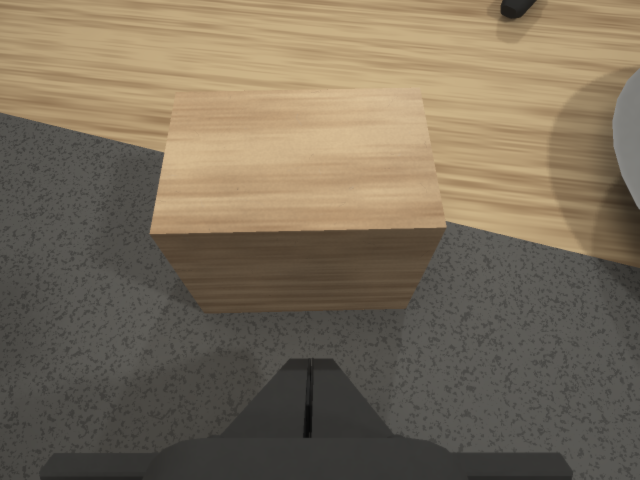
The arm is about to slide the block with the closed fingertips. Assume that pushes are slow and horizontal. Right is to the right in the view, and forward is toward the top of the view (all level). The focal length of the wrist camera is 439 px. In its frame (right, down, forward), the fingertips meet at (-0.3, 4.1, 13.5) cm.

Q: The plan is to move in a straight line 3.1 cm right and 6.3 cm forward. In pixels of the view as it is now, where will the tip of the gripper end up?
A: (396, 202)

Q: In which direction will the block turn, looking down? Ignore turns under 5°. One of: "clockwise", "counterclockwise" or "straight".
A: counterclockwise
